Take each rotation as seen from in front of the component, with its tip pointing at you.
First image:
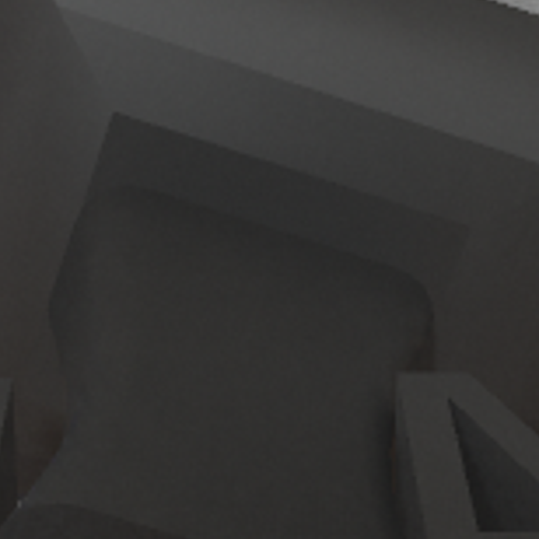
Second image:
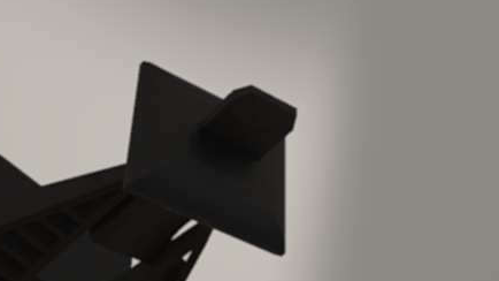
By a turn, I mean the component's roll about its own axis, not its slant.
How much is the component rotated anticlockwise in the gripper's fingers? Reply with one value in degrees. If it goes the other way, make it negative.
19
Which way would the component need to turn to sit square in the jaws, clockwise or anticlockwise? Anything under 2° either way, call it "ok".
clockwise
